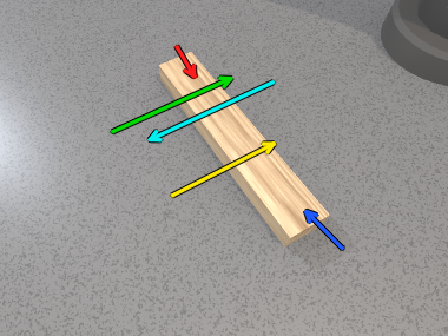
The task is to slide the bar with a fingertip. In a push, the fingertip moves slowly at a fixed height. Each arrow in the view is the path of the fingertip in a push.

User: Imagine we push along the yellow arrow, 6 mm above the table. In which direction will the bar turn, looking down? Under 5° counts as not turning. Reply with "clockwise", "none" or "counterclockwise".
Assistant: counterclockwise
